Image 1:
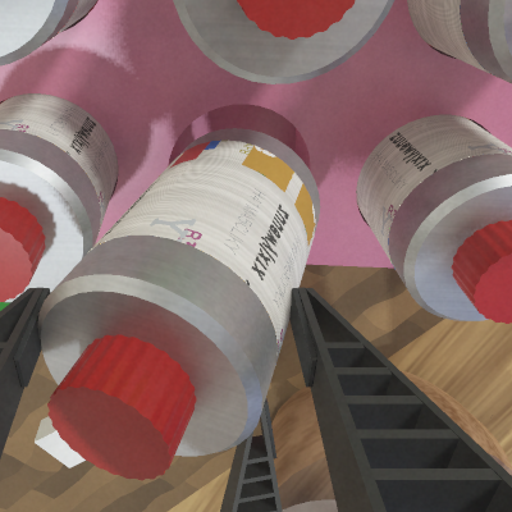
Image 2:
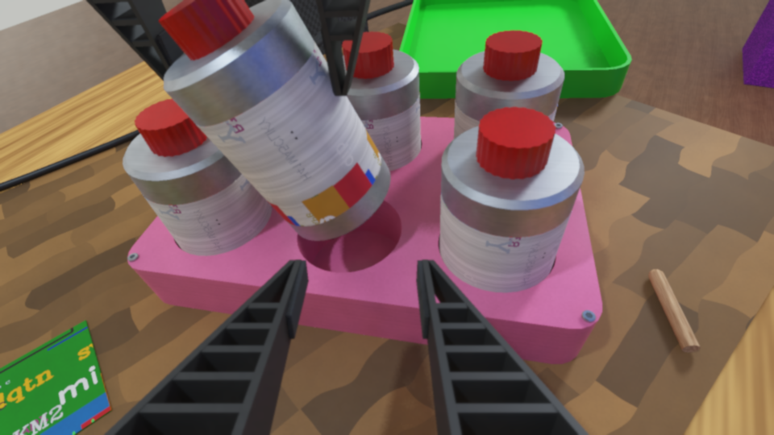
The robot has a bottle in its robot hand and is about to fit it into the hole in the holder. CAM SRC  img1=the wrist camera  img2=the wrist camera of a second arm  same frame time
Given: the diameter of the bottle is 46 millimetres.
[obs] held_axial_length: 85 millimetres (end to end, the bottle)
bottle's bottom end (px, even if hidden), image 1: (243, 199)
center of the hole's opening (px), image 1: (238, 174)
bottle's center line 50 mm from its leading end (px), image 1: (182, 304)
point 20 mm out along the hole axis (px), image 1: (243, 202)
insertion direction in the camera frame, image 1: [0.00, -0.51, 0.86]
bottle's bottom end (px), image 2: (342, 199)
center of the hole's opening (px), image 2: (349, 229)
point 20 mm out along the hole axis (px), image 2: (341, 197)
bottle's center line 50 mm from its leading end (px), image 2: (268, 100)
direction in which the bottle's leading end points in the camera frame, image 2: [0.43, 0.64, 0.64]
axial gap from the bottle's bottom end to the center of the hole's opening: 18.6 mm
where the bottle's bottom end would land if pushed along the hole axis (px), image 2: (349, 229)
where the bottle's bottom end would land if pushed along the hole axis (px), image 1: (238, 173)
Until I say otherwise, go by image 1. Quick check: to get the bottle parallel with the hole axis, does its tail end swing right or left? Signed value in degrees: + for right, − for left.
+20
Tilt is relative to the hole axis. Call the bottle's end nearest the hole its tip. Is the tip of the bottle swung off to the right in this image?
Yes.
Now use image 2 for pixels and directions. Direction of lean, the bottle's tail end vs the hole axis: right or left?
left
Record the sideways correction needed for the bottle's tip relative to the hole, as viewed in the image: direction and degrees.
Left, 19°
